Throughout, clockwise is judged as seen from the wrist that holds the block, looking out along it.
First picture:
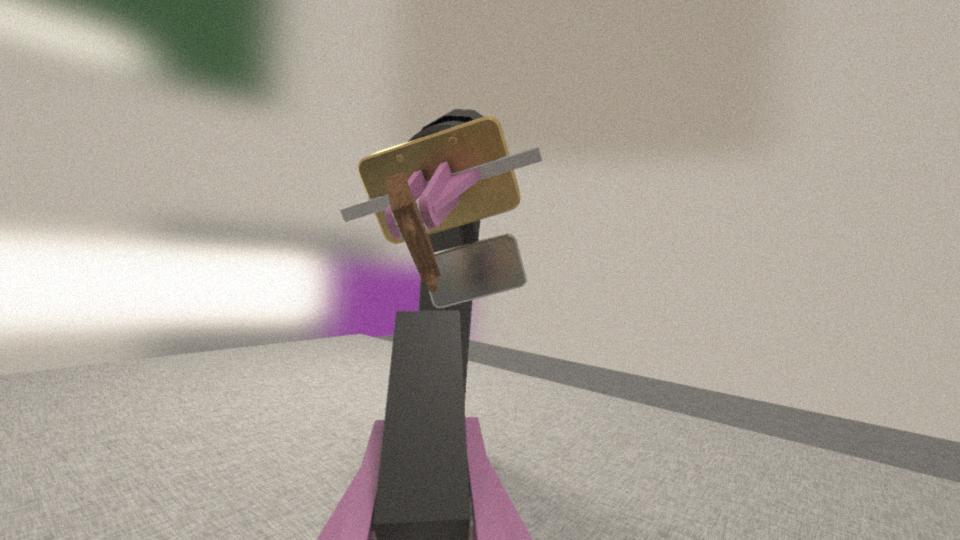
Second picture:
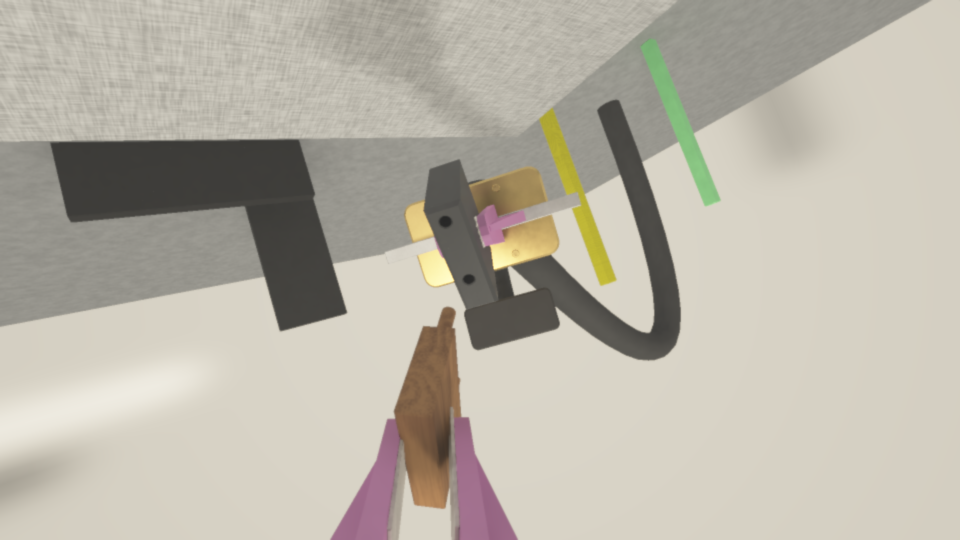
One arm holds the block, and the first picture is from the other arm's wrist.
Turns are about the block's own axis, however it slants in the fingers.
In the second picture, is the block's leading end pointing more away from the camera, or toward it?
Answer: Away

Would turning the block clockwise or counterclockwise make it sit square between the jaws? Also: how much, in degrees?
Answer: Clockwise, 5°
